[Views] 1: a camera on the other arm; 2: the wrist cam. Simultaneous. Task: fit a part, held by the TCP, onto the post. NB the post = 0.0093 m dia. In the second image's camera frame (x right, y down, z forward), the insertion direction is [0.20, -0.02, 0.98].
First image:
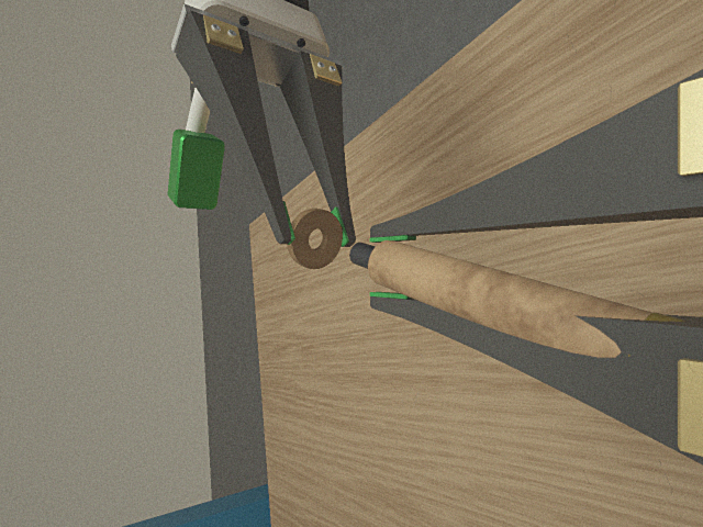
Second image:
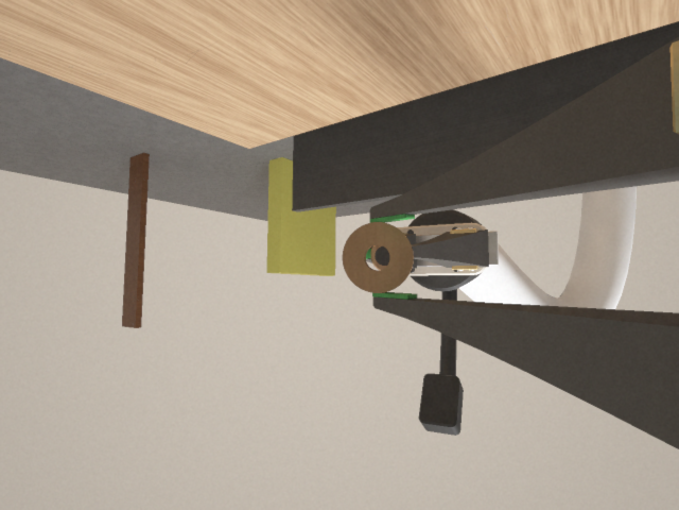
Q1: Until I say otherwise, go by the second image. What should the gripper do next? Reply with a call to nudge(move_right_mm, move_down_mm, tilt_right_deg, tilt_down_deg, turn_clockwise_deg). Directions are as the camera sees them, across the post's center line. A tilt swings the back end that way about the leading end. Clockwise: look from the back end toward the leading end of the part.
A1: nudge(0.0, -0.3, 1, 1, 0)
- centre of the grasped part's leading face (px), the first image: (318, 239)
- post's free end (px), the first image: (358, 253)
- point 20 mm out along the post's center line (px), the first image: (330, 243)
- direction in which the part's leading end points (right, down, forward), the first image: [0.60, 0.22, -0.77]
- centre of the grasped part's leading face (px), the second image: (378, 257)
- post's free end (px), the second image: (384, 255)
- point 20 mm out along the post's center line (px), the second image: (380, 256)
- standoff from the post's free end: 29 mm
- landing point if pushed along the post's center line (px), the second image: (384, 256)
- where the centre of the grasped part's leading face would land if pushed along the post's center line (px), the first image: (358, 253)
